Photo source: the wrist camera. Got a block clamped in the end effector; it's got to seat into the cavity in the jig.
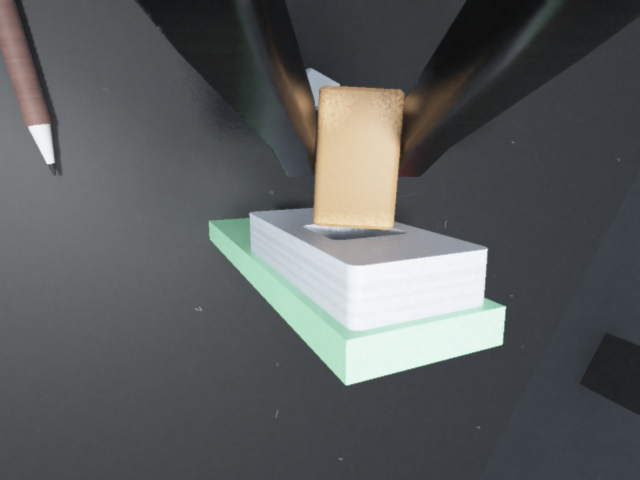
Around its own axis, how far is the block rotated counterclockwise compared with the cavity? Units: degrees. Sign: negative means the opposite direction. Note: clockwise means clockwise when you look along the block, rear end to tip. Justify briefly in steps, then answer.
Across its tip, its midline runs from (317, 219) to (384, 222)
Matched to the cavity, that would run from (320, 222) to (380, 220)
So it's rolled about 25° clockwise
Answer: -25
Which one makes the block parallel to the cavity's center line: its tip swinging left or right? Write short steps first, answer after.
Tip at (351, 221)
30 mm back along its center line: (357, 117)
If it were straight, that would be at (352, 117)
The difference has a component of 5.6 px right
At about 3.53 px/mm, that's 5.6 / 3.53 = 1.6 mm
Its rear end leans asin(1.6 / 30) = 3° that way, so its tip points left
Answer: right
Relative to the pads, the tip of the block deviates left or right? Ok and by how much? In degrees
left, 3°
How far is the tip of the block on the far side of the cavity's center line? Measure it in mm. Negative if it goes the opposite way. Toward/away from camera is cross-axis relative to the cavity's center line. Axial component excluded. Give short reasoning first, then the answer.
Tip at (351, 221), cavity at (353, 229)
Gap along the axis ≈ 2.5 mm
Pushed straight in, it lands at (350, 229)
Its miss has a component of 0.3 px toward the camera
Scale that way ≈ 0.63 px/mm
Offset = 0.3 / 0.63 = 0.5 mm
Answer: -0.5
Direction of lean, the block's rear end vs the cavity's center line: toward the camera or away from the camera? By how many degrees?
0°
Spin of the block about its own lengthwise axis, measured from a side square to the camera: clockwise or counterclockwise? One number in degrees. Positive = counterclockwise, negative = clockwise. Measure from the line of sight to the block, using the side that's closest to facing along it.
4
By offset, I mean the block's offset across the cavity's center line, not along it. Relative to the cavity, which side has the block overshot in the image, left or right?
Left
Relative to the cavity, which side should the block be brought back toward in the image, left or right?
Right
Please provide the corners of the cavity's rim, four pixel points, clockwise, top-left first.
(300, 225), (367, 220), (411, 233), (334, 240)
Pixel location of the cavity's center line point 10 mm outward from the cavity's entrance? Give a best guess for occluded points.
(353, 196)
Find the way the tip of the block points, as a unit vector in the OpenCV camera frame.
[-0.05, 0.98, 0.21]
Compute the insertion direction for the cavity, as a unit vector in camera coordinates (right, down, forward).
[0.00, 0.98, 0.20]
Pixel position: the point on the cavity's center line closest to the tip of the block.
(353, 220)
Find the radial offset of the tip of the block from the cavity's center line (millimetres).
0.9 mm
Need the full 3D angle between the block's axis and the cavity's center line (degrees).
3°
